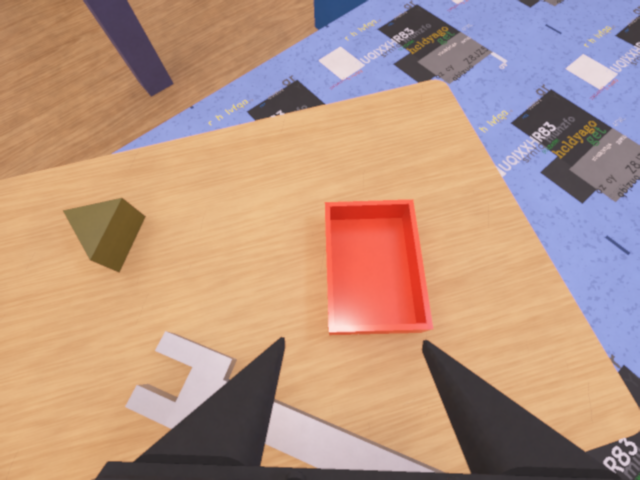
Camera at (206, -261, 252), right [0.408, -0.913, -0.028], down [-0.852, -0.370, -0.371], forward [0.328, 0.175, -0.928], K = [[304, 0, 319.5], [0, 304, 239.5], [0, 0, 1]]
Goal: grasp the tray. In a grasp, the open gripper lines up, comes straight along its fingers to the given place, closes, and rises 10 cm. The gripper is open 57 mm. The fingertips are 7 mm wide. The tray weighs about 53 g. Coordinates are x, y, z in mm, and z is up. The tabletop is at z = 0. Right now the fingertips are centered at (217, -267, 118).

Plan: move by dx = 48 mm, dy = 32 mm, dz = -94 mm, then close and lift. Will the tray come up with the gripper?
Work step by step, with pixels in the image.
Open fingertips: (292, 272) and (365, 273)
Their height above the table: 24 mm
Way in: clear.
The fingers overlap it by 9 mm from their tips.
Width at the pads: 3 mm
Once gripped, the pads press on it head-on.
Weight: about 53 g
Center of mass: (371, 267)
The pads can hold that.
Answer: Yes.

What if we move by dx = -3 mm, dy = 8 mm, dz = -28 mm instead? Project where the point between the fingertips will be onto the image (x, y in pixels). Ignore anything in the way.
(331, 345)

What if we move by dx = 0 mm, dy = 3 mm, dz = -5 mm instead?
(345, 341)

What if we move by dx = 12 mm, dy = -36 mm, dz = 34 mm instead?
(484, 351)

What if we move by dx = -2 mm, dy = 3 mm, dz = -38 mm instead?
(340, 348)

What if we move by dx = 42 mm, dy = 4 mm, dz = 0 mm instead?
(377, 253)

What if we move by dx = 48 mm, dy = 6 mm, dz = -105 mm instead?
(359, 290)

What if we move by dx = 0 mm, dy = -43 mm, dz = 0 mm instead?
(454, 390)
